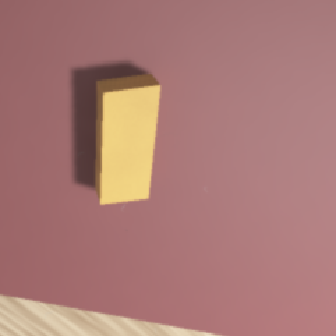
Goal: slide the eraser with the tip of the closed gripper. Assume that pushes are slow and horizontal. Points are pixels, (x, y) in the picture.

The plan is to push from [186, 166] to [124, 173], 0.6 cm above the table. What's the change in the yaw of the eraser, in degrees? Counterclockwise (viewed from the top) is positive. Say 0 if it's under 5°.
-30
